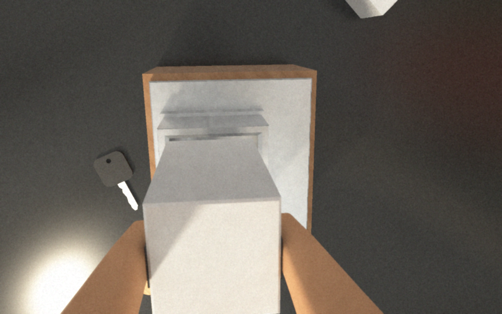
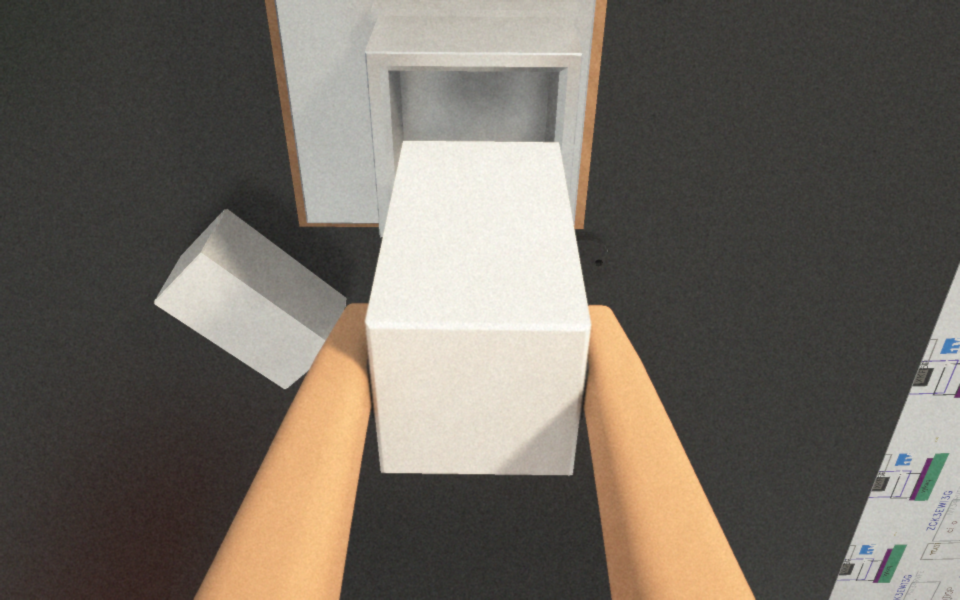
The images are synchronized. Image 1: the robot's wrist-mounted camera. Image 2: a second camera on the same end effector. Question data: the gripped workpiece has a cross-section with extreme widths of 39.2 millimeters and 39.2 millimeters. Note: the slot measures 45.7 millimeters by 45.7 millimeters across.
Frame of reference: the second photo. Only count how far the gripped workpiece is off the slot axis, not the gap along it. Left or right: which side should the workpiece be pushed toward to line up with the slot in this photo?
left
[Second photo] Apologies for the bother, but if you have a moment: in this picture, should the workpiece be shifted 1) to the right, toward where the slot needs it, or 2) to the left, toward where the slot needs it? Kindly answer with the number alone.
2
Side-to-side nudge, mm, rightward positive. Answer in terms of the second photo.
-2.2 mm
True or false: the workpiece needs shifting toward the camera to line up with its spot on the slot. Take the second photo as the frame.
True
